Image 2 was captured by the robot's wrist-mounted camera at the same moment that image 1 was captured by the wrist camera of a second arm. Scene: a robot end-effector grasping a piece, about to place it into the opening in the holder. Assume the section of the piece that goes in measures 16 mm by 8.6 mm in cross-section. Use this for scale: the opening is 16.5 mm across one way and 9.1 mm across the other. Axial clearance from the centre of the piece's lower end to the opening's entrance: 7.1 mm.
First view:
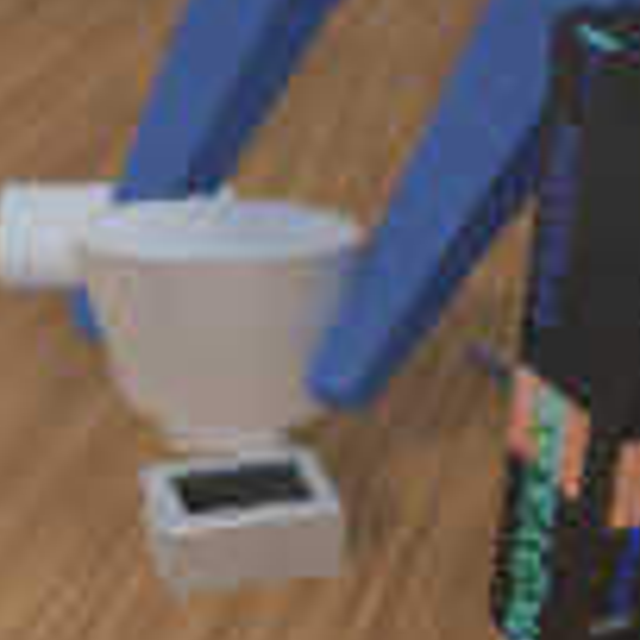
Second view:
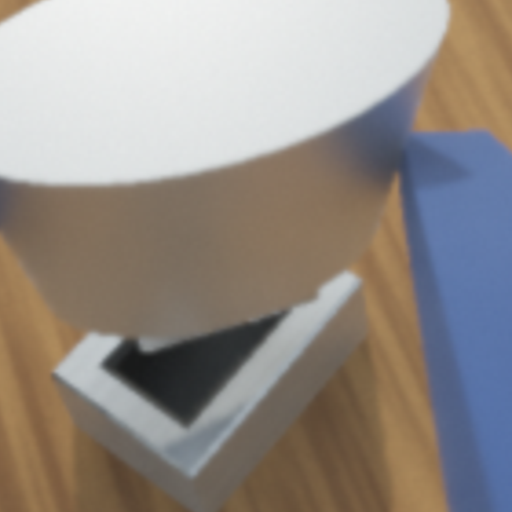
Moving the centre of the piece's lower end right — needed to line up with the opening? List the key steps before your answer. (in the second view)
Bottom at (217, 289), opening at (207, 324)
Gap along the axis ≈ 7.1 mm
Pushed straight in, it lands at (227, 327)
Its miss has a component of 18.8 px right
Scale that way ≈ 10.96 px/mm
Offset = 18.8 / 10.96 = 1.7 mm
Final answer: no
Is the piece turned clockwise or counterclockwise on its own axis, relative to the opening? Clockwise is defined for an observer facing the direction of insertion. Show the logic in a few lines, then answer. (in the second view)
Across its bottom, its midline runs from (133, 313) to (299, 265)
Matched to the opening, that would run from (159, 347) to (272, 233)
So it's rolled about 32° clockwise
Final answer: clockwise
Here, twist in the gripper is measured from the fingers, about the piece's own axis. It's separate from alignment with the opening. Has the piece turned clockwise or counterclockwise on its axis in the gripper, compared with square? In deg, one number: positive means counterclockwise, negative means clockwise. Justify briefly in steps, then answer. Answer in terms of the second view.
Across its bottom, its midline runs from (133, 313) to (299, 265)
Square in the fingers, that would run from (130, 290) to (304, 288)
So it's rolled about 18° counterclockwise
Final answer: +18
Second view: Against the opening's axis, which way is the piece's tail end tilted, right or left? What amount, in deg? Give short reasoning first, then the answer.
Bottom at (217, 289)
30 mm back along its center line: (196, 65)
If it were straight, that would be at (164, 84)
The difference has a component of 35.8 px right
At about 13.81 px/mm, that's 35.8 / 13.81 = 2.6 mm
Its tail end leans asin(2.6 / 30) = 5° that way, so its bottom points left
Final answer: right, 5°
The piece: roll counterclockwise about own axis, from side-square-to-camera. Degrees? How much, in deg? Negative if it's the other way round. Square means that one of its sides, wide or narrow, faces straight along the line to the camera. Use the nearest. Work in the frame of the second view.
+13
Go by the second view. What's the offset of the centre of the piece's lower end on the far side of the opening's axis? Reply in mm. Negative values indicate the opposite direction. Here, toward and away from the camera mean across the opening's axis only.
-0.9
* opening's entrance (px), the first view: (241, 486)
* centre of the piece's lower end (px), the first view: (232, 436)
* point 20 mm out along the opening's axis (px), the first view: (242, 358)
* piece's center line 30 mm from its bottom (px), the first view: (211, 235)
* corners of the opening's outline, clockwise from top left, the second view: (227, 237), (302, 286), (186, 417), (110, 364)
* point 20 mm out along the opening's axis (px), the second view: (174, 207)
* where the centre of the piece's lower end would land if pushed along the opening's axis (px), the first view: (232, 480)
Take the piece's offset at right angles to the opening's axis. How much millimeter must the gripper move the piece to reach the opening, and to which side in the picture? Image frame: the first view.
1.2 mm to the right
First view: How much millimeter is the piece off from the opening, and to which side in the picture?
1.2 mm to the left
